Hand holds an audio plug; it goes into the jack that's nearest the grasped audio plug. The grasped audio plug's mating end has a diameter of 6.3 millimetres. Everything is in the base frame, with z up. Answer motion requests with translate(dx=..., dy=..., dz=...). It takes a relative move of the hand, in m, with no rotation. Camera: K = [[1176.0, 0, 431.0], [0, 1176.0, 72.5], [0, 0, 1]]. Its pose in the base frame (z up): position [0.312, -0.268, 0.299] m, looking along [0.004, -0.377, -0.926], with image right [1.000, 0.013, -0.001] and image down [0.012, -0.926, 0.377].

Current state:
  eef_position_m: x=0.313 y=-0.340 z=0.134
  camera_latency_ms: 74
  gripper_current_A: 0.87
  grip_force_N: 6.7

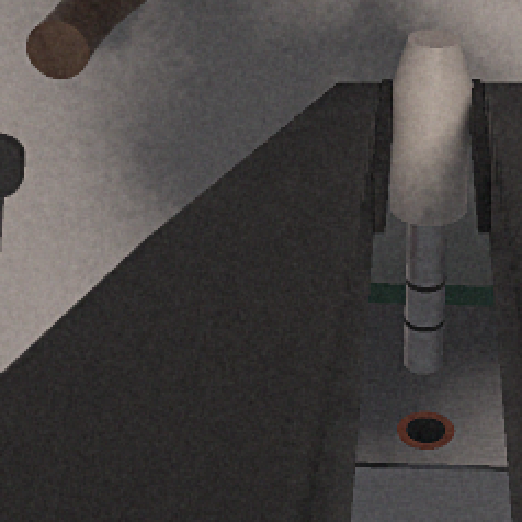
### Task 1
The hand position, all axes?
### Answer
x=0.313 y=-0.340 z=0.134
